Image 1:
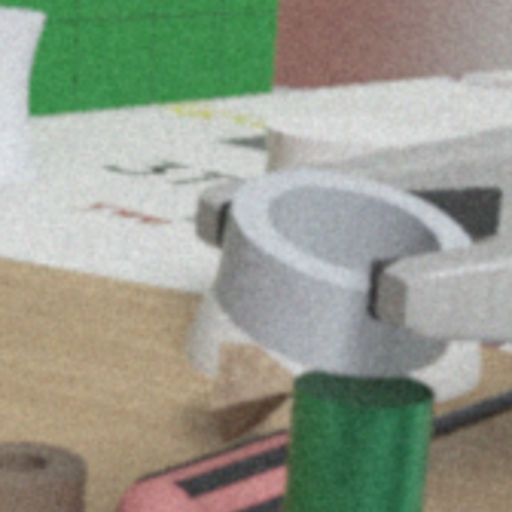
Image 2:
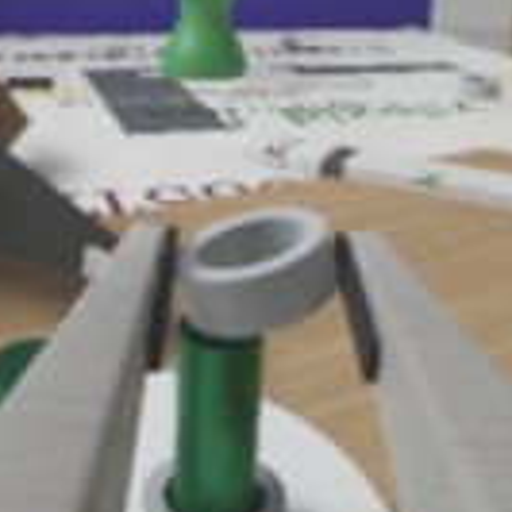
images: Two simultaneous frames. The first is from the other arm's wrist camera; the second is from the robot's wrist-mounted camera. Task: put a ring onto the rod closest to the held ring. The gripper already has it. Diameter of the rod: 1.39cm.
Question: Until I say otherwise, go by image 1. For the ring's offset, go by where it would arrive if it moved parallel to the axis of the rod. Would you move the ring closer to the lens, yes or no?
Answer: Yes

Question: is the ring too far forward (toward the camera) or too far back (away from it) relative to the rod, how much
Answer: too far back, 5 mm

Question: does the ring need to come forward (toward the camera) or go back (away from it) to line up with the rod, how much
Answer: forward, 5 mm

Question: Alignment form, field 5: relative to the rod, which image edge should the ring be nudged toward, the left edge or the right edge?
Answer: Right edge

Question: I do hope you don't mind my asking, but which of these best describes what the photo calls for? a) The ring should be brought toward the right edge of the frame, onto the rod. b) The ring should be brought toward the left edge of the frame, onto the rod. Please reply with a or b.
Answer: a

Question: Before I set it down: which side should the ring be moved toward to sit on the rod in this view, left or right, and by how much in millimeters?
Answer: Right, 4 millimeters

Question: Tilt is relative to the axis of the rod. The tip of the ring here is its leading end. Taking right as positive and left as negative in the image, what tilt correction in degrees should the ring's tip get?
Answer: 10°

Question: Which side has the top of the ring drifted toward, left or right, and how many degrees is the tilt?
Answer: Right, 10°

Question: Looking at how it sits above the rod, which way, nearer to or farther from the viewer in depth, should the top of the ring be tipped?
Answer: Away from the viewer
